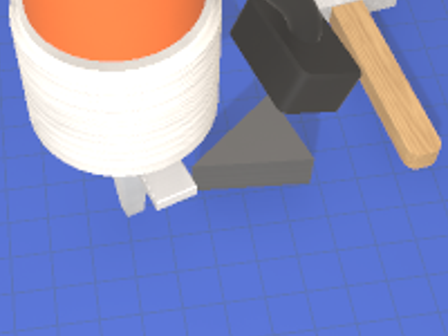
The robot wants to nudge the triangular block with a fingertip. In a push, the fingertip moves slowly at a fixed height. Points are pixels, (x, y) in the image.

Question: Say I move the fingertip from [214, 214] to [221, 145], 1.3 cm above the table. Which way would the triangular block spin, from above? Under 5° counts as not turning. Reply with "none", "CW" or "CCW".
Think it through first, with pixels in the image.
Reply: In the image, it goes mostly up.
The center of mass is at [257, 151].
The push's line passes left of the center of mass.
Pushing up, left of the center of mass, turns it clockwise.
Answer: CW
